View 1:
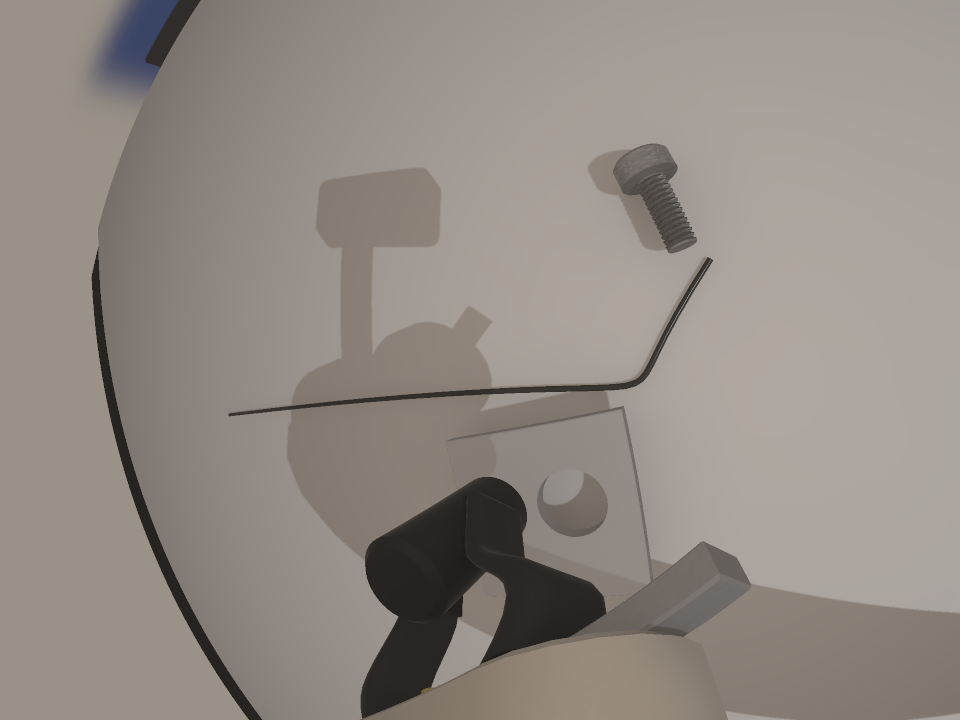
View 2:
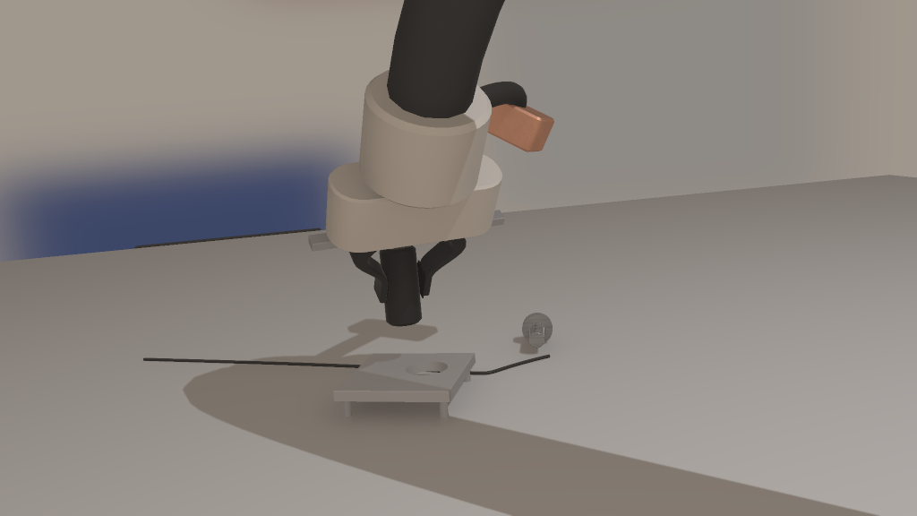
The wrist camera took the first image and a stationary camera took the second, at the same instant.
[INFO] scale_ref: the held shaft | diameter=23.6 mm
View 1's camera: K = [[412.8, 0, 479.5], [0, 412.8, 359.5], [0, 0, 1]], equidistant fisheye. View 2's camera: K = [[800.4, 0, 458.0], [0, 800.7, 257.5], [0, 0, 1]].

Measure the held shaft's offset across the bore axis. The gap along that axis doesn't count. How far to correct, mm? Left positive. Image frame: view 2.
-11.8 mm
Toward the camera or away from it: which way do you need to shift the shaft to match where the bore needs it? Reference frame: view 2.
Toward
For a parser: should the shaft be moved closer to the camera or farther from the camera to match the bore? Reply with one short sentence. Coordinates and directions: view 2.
It should be moved closer to the camera.
